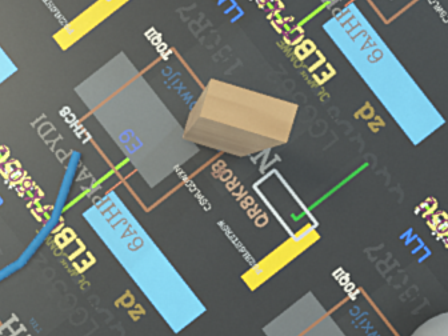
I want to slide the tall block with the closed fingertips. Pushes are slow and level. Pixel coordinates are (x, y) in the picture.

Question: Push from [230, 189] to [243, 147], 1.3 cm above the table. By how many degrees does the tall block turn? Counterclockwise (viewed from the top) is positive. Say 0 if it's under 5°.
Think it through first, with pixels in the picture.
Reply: In the picture, it goes mostly up.
The center of mass is at [229, 125]. Projected to the push's height, it's at [218, 132].
The push's line passes right of the center of mass.
Pushing up, right of the center of mass, turns it counterclockwise.
Answer: 14
